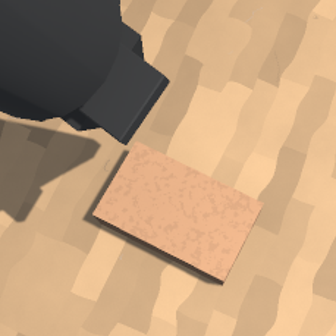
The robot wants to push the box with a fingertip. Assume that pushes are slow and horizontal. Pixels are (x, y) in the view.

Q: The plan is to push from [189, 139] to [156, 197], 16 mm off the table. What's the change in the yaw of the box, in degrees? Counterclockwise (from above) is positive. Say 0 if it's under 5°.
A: 28
